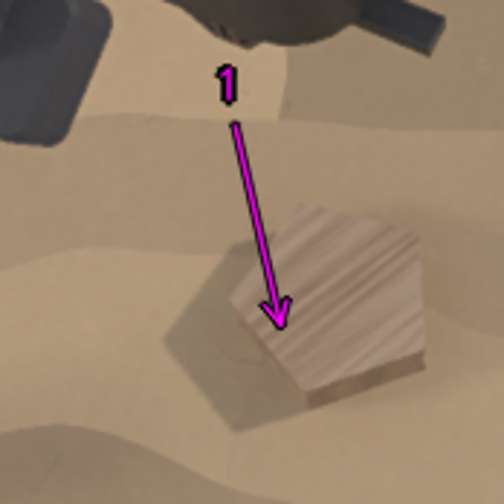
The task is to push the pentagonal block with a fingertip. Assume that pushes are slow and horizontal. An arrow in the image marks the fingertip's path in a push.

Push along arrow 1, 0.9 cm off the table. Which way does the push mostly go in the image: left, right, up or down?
down

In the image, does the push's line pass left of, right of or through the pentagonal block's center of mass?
Left of it

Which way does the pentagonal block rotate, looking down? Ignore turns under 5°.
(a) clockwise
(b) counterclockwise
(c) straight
b
